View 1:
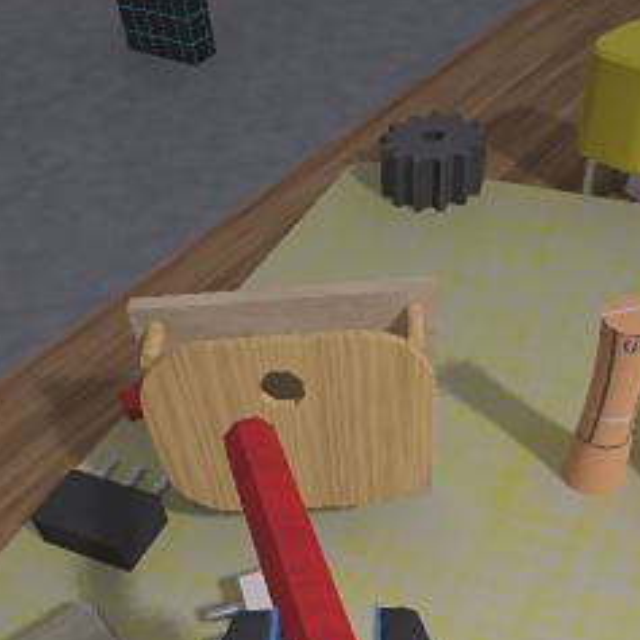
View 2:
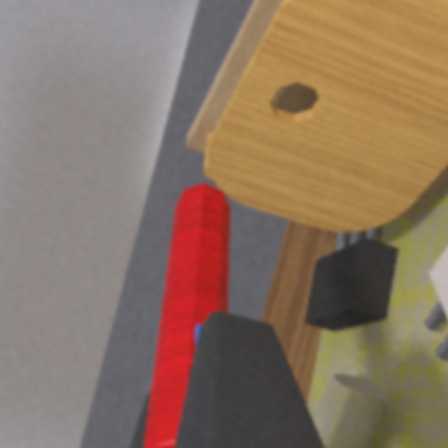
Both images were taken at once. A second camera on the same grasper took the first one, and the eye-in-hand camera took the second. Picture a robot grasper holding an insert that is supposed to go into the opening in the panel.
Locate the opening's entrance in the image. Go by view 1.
x=281, y=389

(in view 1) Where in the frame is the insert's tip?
x=249, y=439

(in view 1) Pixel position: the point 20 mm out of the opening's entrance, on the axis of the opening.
x=278, y=441

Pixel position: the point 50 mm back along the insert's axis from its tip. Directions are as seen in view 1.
x=305, y=603

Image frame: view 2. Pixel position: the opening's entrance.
x=295, y=103

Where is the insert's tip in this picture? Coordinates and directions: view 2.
x=203, y=206

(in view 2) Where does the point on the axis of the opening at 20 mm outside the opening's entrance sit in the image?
x=295, y=159

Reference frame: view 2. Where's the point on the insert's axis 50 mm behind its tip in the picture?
x=191, y=351

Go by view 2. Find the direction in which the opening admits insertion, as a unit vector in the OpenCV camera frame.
[0.06, -0.84, 0.53]

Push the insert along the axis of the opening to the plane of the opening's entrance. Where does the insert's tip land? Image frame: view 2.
x=212, y=80

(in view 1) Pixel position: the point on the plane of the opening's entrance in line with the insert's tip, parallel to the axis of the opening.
x=261, y=319

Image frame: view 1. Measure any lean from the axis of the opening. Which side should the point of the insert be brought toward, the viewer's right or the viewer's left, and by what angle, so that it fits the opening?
The viewer's right, 15°

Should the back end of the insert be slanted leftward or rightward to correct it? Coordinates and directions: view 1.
It should be slanted leftward.

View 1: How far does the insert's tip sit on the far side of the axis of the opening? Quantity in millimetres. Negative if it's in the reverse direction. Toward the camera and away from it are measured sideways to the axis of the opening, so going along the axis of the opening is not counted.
-20.9

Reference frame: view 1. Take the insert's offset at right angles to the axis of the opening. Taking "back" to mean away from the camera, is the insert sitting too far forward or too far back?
too far forward

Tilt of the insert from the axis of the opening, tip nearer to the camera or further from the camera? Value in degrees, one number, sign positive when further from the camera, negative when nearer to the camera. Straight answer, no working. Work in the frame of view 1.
9

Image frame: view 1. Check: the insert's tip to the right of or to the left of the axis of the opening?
left

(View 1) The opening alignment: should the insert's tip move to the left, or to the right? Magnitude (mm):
right, 6.7 mm

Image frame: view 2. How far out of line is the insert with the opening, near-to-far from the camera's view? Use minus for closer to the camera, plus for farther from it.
-6.6 mm

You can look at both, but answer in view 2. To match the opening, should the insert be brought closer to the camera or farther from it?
Farther

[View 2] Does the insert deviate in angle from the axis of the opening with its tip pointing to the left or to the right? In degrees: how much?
left, 1°
